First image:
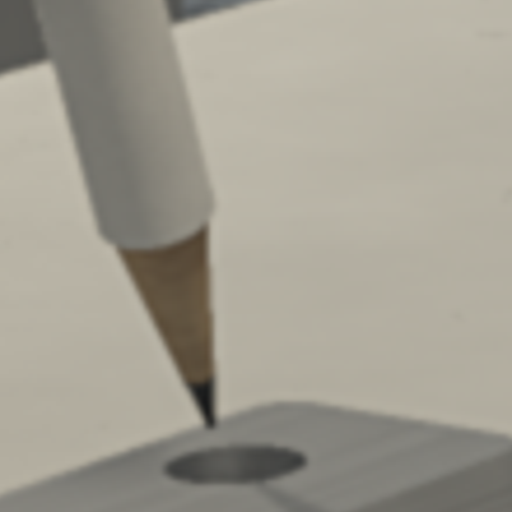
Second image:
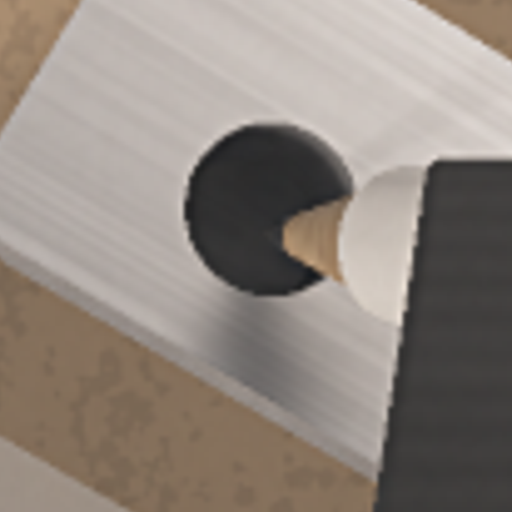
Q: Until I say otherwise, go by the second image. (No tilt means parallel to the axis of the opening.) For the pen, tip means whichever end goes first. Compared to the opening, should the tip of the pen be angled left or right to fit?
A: Right.
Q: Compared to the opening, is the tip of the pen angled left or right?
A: Left.
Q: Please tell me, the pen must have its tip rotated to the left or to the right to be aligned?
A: To the right.
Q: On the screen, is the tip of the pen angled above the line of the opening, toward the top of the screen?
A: Yes
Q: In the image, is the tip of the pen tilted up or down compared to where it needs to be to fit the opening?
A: up
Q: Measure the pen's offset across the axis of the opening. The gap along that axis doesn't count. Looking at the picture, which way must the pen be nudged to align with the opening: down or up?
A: Up
